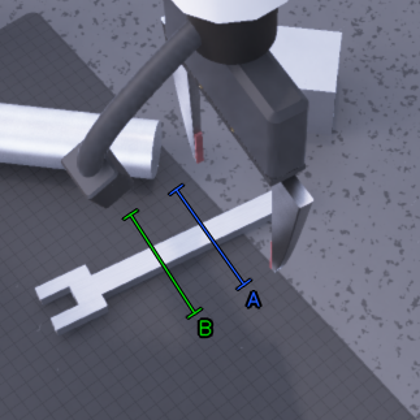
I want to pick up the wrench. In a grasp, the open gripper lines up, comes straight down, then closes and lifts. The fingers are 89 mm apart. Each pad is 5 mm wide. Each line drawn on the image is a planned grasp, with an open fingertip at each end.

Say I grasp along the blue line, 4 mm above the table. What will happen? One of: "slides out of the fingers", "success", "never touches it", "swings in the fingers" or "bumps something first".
success
